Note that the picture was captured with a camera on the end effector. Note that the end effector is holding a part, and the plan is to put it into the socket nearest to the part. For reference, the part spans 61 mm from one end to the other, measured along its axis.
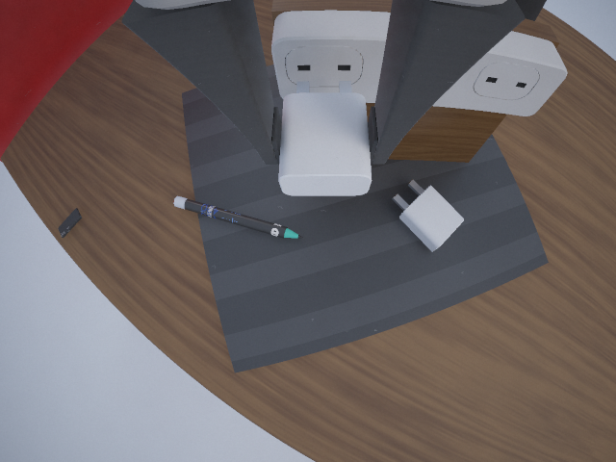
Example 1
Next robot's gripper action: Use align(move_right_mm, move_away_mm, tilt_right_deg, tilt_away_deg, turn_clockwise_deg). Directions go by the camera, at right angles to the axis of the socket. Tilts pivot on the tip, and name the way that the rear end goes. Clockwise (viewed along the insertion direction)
align(0.1, -0.2, 0, 0, 0)
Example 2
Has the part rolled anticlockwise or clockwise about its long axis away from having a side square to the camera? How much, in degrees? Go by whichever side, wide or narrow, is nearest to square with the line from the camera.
0 degrees
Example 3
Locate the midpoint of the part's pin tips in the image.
(324, 82)
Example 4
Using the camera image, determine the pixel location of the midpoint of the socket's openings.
(324, 67)
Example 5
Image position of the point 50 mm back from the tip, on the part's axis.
(325, 165)
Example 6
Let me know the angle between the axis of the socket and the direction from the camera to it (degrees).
46 degrees
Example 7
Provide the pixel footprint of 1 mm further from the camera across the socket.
1.2
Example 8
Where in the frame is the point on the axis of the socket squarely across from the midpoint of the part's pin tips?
(324, 82)
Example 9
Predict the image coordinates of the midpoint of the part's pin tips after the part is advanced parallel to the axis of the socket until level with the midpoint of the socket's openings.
(323, 67)
